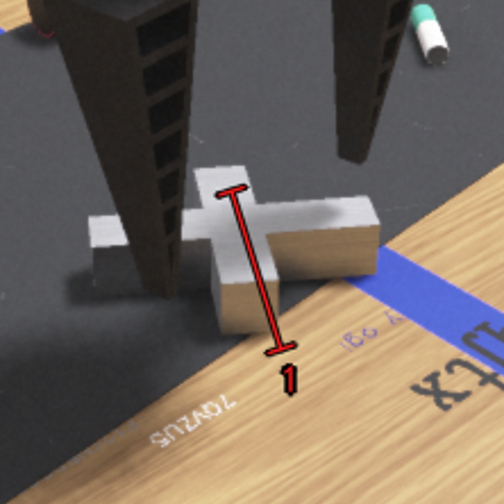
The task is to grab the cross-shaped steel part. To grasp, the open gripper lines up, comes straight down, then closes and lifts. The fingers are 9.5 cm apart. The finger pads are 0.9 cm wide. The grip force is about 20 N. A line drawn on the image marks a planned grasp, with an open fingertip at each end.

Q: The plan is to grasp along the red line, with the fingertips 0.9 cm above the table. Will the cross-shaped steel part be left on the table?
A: No.
